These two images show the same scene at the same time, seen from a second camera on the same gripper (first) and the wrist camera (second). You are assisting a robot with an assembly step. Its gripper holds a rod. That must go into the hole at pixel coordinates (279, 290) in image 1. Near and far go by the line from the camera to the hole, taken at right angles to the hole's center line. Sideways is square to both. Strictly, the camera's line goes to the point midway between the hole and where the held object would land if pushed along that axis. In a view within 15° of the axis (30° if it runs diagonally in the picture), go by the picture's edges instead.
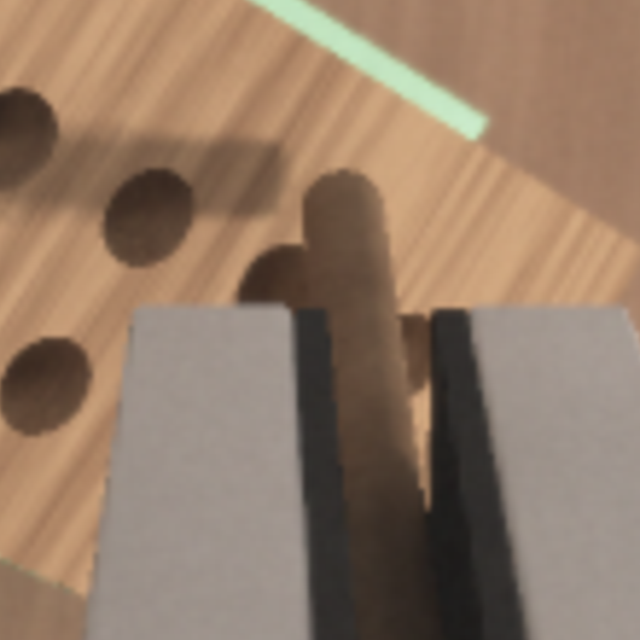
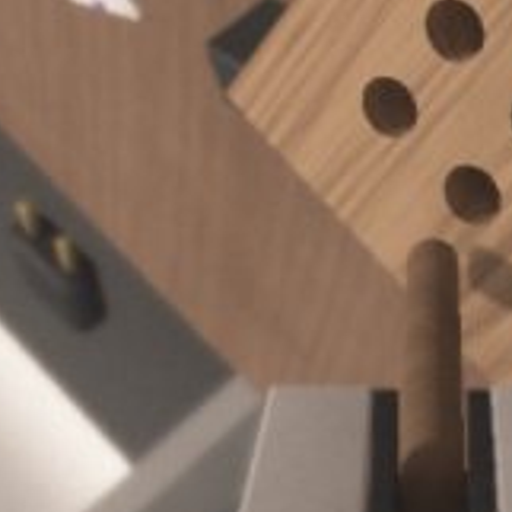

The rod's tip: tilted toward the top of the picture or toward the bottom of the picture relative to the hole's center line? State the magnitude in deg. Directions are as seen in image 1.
19 deg up

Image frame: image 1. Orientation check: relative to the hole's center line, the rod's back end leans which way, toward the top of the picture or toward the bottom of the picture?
Down

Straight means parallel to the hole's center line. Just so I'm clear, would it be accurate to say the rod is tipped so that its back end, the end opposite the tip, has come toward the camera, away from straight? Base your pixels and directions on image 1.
Yes

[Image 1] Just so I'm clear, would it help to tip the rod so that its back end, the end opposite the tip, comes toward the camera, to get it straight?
No
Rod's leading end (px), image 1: (342, 206)
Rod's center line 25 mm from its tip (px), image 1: (361, 381)
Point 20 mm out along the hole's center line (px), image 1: (441, 413)
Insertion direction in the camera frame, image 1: [-0.51, -0.23, 0.83]
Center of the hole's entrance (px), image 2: (472, 195)
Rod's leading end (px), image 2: (432, 260)
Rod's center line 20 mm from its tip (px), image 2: (432, 359)
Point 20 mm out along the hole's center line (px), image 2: (374, 273)
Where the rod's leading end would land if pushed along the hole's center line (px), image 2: (447, 247)
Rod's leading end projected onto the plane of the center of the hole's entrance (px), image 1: (316, 188)

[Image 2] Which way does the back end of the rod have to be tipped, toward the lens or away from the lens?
Away from the lens

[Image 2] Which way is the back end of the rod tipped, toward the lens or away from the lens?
Toward the lens
